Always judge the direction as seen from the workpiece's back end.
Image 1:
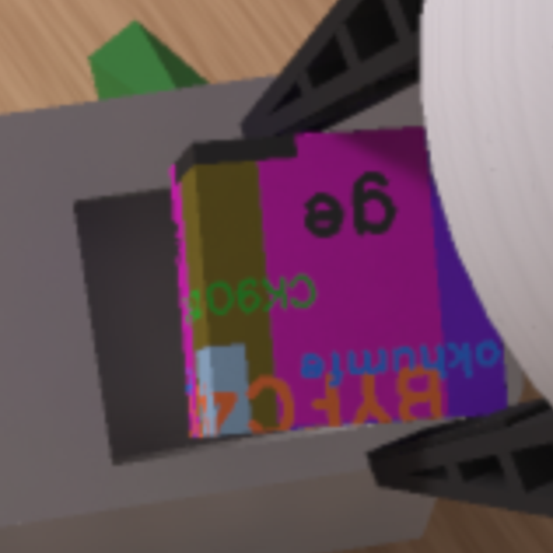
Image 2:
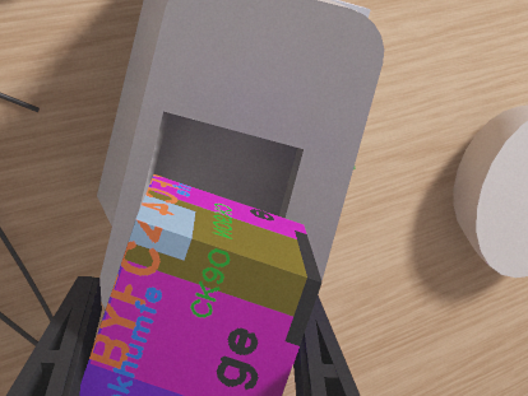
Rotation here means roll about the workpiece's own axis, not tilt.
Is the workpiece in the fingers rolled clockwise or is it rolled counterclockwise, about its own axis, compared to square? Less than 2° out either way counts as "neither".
Clockwise
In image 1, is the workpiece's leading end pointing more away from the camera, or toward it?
Away
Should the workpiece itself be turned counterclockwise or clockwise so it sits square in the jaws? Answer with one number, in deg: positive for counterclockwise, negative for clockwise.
16
